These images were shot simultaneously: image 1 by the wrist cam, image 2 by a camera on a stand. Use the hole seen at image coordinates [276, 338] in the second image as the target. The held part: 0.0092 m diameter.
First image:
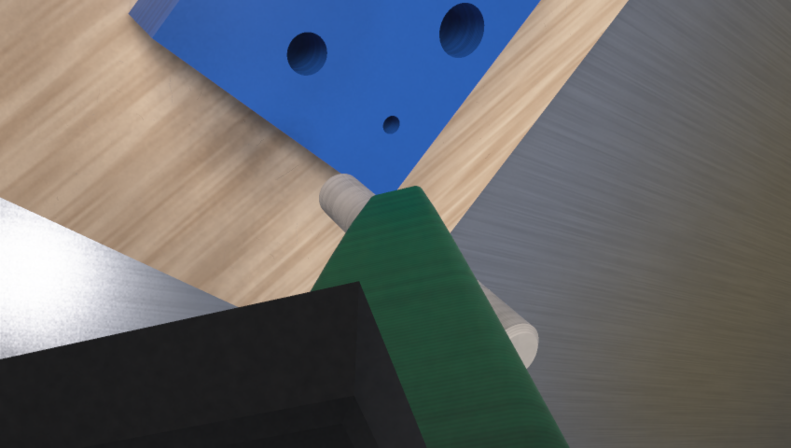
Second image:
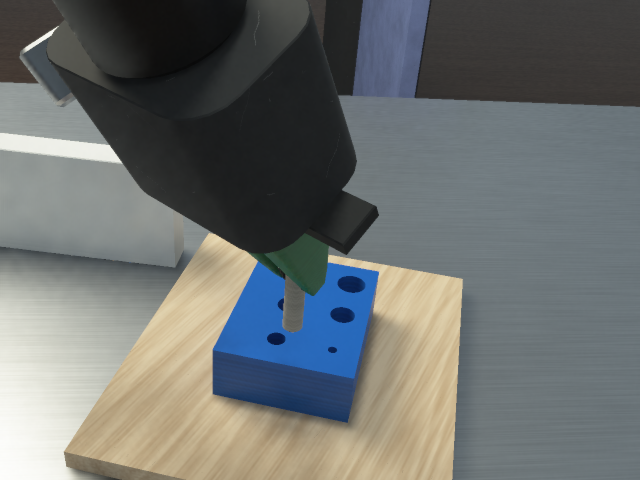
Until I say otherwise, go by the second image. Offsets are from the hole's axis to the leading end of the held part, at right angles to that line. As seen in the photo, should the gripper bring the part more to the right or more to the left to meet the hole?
It should bring it more to the left.
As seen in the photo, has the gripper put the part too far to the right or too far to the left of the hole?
It has put it too far to the right.
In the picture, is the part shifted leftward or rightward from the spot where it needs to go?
It's shifted rightward.
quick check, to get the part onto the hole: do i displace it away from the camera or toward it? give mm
away from the camera, 21.5 mm
